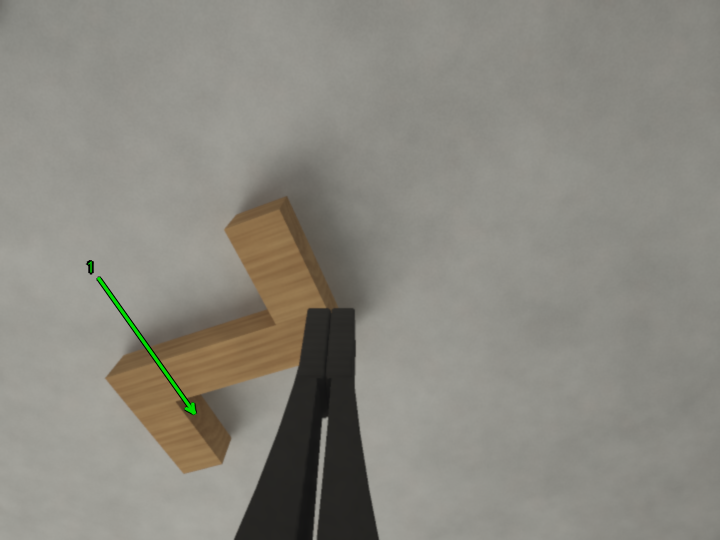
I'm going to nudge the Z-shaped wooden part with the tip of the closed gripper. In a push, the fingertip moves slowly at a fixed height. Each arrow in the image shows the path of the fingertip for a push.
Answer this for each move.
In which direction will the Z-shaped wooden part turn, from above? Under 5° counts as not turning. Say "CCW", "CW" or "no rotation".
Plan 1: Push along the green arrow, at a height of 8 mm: CCW
